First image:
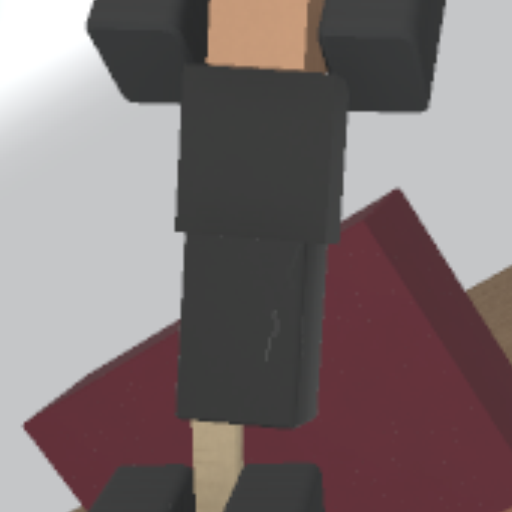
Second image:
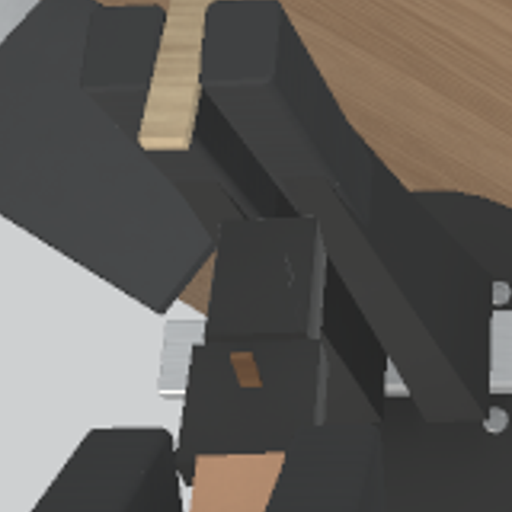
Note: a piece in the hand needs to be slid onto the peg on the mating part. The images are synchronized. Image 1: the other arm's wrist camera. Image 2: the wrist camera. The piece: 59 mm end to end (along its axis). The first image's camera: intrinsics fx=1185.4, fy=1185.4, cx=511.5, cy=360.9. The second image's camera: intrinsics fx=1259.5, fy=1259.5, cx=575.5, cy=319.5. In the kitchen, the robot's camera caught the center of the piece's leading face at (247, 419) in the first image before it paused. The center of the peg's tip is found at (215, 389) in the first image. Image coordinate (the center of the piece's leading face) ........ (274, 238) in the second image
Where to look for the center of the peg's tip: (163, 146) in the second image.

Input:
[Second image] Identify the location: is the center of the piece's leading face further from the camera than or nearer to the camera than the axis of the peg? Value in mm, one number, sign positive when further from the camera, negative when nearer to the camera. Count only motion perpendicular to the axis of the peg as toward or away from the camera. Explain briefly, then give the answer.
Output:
The second image: leading end at (274, 238), peg at (163, 146)
The first image: leading end at (247, 419), peg at (215, 389)
Let g be the gap along the axis, d the offset away from the second image's camera, and s the offset to the right in the second image
s ≈ 13.9 mm
In the second image it looks 7.6 mm out along the axis: 0.8 g + 0.59 d - 0.04 s = 7.6
In the first image it looks -2.9 mm out along the axis: 0.98 g - 0.15 d - 0.12 s = -2.9
Solving: g = 0.7 mm, d = 12.9 mm
So: +12.9
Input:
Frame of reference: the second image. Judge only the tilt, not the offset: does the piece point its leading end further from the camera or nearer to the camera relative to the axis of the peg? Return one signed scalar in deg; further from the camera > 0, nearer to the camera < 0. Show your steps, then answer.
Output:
Leading end at (274, 238)
30 mm back along its center line: (250, 455)
If it were straight, that would be at (239, 467)
The difference has a component of 12.3 px nearer to the camera
At about 3.82 px/mm, that's 12.3 / 3.82 = 3.2 mm
Its rear end leans asin(3.2 / 30) = 6° that way, so its leading end points further from the camera
So: +6
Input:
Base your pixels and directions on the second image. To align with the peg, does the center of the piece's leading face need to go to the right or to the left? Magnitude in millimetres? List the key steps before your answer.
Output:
Leading end at (274, 238), peg at (163, 146)
Gap along the axis ≈ 0.7 mm
Pushed straight on, it lands at (275, 233)
Its miss has a component of 125.9 px to the right
Scale that way ≈ 9.08 px/mm
Offset = 125.9 / 9.08 = 13.9 mm
So: 13.9 mm left
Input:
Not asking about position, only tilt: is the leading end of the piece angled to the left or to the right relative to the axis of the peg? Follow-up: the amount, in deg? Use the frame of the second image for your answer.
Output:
1° left
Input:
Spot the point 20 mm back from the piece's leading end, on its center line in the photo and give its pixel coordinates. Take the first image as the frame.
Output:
(260, 205)
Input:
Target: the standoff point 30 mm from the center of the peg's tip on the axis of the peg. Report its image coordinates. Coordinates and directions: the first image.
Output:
(206, 106)
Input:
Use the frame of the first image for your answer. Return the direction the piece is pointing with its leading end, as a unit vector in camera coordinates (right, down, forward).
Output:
[-0.08, 0.99, 0.09]
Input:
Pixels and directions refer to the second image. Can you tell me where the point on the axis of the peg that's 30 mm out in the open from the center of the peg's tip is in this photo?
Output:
(109, 390)
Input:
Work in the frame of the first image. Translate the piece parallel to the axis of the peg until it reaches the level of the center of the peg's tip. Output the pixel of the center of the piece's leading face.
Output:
(247, 426)
